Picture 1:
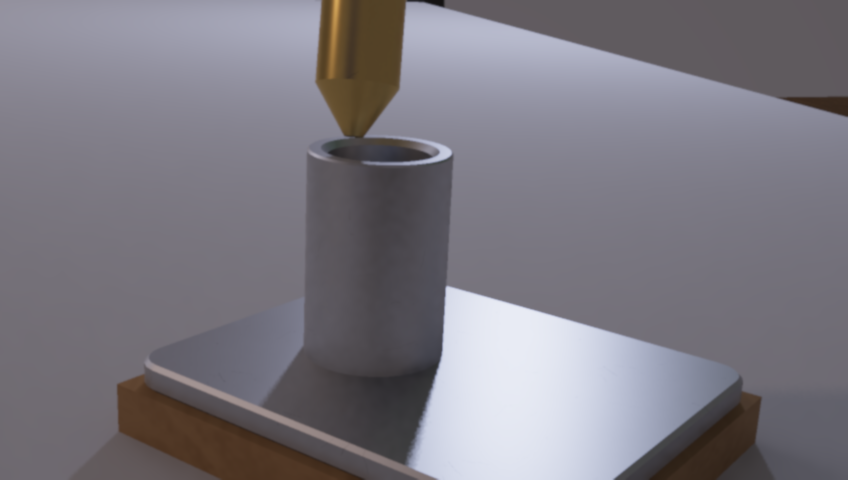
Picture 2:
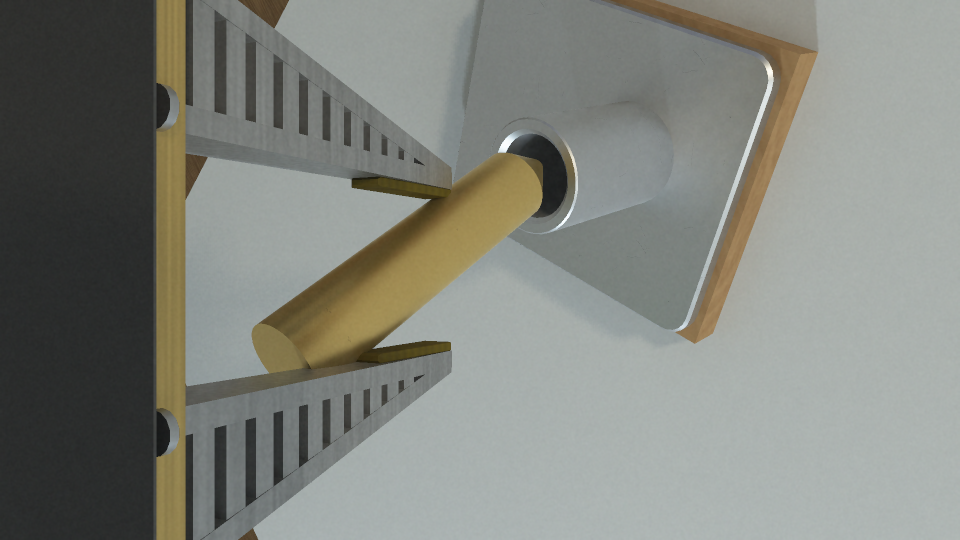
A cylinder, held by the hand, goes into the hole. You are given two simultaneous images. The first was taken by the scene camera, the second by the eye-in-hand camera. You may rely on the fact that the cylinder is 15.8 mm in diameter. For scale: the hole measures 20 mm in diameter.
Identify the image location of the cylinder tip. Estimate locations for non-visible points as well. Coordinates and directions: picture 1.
[353, 136]
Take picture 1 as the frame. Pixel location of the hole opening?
[380, 149]
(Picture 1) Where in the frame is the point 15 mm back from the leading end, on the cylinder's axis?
[359, 56]
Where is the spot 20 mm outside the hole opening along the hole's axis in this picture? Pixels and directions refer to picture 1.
[384, 42]
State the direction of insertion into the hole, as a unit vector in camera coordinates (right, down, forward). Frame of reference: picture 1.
[-0.05, 0.96, 0.28]
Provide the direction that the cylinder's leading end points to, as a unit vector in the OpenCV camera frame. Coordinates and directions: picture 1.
[-0.08, 1.00, -0.01]
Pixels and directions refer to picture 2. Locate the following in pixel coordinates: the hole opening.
[530, 177]
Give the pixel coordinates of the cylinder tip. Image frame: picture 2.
[536, 166]
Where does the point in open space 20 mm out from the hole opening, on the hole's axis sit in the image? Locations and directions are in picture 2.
[469, 191]
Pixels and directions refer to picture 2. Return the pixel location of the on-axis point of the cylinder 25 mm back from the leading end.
[469, 218]
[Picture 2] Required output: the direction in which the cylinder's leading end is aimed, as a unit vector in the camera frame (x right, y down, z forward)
[0.60, -0.51, 0.61]
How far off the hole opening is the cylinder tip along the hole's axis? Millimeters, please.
2.5 mm
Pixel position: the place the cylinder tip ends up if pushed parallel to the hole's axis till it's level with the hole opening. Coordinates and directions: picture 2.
[543, 164]
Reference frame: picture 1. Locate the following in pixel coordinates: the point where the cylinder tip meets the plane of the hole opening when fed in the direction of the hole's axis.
[353, 149]
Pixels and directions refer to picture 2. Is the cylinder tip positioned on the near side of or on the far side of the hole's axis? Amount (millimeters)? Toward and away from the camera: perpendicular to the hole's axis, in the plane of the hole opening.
Near side, 4.9 mm
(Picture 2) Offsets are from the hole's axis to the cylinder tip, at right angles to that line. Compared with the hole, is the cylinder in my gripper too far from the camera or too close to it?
It's too close to the camera.
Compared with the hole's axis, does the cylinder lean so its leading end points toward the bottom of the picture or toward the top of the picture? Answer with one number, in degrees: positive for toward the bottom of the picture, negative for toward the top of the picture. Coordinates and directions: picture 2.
-17.3
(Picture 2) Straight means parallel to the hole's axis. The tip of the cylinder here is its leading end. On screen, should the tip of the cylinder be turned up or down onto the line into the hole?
down
